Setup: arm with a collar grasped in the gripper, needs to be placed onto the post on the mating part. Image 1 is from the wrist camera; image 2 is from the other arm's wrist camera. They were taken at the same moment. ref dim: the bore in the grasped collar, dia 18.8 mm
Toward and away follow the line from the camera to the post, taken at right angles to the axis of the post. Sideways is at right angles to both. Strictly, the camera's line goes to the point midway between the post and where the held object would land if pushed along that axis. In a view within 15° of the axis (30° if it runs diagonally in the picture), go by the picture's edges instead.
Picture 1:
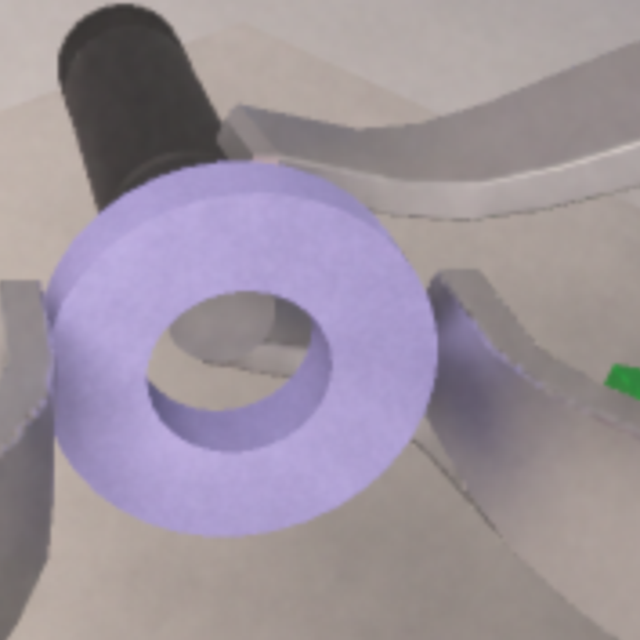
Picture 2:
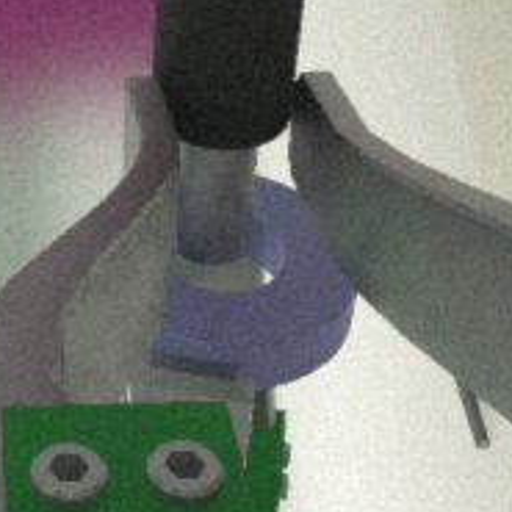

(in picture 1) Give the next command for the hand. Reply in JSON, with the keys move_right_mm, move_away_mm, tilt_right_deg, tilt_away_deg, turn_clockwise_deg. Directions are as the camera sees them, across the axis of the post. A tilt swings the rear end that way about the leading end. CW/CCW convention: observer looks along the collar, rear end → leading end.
{"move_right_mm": 0.5, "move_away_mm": -1.7, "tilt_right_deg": 0, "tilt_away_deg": 0, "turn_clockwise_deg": 0}

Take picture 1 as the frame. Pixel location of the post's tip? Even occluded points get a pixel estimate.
x=220, y=314

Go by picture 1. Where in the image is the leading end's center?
x=223, y=334

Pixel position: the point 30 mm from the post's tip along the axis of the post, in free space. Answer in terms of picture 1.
x=283, y=472

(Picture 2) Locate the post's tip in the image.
x=208, y=239

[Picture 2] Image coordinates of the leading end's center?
x=219, y=247

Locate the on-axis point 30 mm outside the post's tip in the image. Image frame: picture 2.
x=195, y=383

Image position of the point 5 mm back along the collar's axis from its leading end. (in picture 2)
x=217, y=273

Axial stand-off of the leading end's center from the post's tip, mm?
1 mm

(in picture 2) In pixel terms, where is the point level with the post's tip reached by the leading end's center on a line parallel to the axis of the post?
x=220, y=241

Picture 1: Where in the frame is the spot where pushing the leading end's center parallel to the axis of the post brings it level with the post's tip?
x=221, y=329
